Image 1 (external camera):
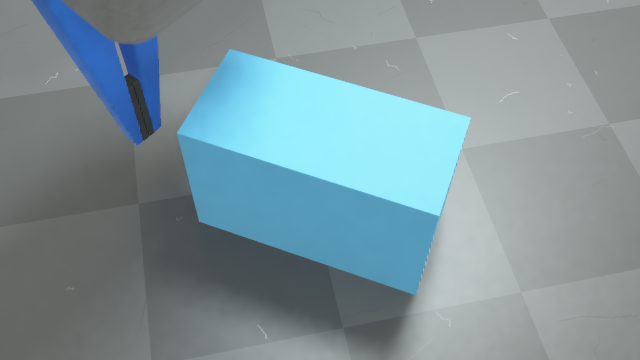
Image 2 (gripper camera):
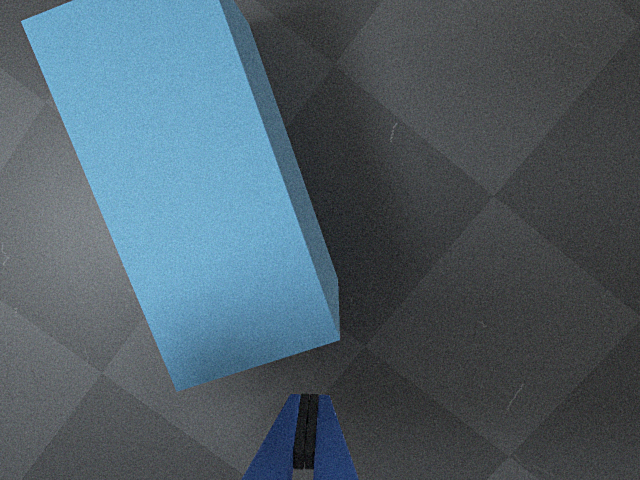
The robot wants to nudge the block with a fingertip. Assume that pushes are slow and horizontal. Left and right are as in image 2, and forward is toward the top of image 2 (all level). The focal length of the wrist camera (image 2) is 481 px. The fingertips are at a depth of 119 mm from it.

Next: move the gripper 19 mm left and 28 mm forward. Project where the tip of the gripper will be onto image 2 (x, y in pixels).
[229, 289]

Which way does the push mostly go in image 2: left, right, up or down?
up

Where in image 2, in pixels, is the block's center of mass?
[217, 181]

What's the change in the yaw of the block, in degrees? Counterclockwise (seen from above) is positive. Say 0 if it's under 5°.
-13
